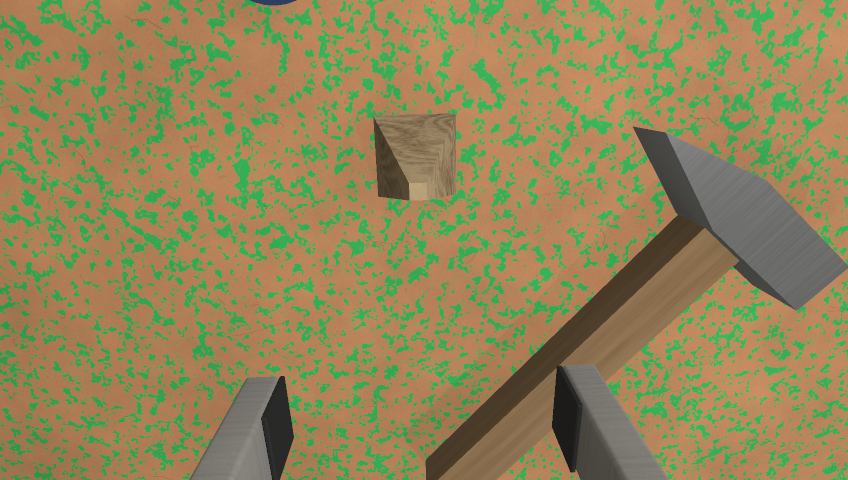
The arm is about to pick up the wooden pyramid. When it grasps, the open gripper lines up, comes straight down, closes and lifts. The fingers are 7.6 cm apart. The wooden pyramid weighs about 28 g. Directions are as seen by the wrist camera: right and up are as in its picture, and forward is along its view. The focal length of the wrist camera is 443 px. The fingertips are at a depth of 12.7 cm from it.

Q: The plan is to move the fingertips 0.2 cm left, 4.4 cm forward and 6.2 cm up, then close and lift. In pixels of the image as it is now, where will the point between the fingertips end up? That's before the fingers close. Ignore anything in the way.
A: [417, 201]

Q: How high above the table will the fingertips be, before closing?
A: 5.3 cm

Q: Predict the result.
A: It's held firmly, and lifts cleanly.
